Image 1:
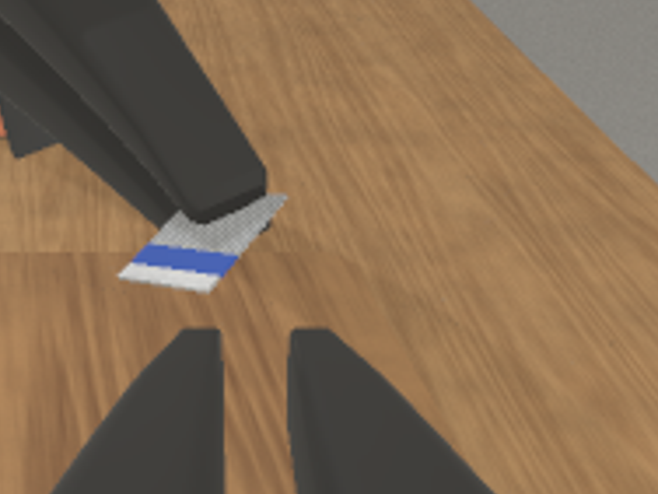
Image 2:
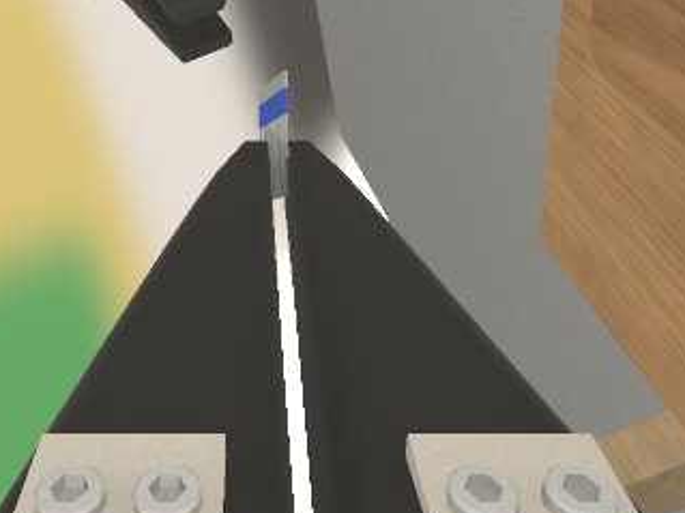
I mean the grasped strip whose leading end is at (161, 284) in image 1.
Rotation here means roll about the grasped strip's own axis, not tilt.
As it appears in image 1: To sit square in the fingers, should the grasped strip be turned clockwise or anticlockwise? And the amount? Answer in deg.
15 deg clockwise
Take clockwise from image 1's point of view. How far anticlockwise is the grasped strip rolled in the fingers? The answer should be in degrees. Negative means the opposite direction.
+15
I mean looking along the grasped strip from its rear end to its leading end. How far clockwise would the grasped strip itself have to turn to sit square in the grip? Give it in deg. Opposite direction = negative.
-15
